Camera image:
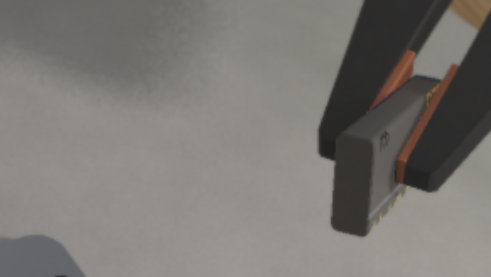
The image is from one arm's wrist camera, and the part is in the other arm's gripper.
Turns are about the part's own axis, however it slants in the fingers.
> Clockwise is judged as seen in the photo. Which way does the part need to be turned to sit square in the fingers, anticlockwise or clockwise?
Clockwise
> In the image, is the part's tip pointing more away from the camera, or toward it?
Toward
